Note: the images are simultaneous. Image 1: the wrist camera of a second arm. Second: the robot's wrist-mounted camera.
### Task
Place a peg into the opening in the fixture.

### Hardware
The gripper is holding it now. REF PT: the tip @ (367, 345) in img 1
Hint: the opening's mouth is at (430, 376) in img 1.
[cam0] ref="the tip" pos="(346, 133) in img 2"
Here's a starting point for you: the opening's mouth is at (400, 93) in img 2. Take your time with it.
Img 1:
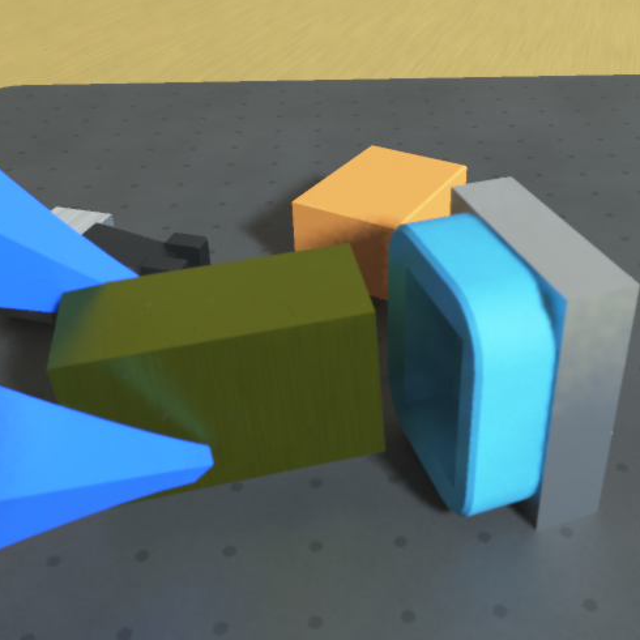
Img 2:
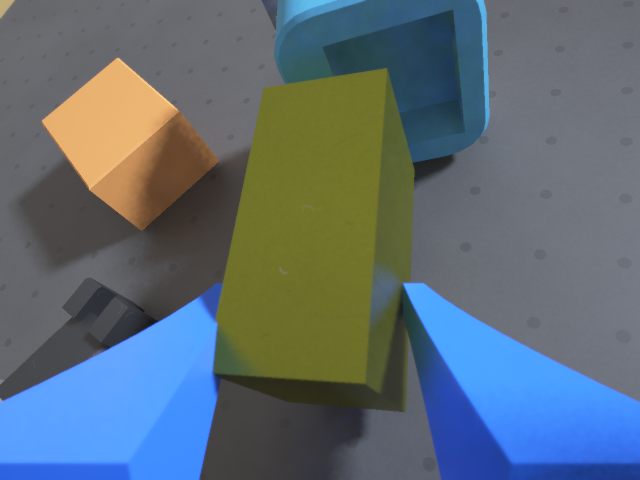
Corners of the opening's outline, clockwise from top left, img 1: (406, 266), (463, 340), (454, 488), (404, 404)
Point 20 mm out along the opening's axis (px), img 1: (329, 400)
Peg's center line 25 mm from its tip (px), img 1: (241, 368)
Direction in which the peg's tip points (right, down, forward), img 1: [0.97, -0.16, 0.17]
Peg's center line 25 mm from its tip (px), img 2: (335, 235)
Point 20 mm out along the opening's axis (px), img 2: (409, 164)
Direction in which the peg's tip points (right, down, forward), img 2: [0.11, -0.91, 0.41]
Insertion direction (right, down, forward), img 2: [0.00, -0.87, 0.50]
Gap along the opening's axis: 8 mm
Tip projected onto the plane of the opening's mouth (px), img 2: (345, 106)
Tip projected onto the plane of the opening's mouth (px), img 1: (405, 337)

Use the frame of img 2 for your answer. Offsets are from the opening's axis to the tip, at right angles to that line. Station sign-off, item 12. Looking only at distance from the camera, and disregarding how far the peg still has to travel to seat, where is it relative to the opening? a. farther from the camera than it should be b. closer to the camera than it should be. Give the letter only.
a

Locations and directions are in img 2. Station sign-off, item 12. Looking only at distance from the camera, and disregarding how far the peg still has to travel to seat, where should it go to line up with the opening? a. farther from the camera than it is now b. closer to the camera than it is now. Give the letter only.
b

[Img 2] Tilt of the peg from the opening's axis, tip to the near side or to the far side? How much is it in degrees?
Near side, 4.6°

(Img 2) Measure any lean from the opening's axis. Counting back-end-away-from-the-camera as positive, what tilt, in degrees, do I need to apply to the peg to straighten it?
-4.6 degrees

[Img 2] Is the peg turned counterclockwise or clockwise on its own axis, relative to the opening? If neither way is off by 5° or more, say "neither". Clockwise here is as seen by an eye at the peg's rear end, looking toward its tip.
neither

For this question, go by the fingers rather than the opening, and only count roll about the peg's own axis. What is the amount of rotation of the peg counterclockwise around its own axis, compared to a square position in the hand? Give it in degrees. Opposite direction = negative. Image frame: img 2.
18.5

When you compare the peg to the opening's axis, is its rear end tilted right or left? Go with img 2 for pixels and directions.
Left

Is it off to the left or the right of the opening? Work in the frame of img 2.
left

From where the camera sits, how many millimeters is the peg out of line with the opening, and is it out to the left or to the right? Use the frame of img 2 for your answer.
13 mm, to the left

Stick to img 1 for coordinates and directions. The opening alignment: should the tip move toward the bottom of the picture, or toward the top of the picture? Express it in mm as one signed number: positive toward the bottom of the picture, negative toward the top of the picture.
8

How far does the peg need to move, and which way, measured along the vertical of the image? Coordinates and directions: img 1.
8 mm toward the bottom
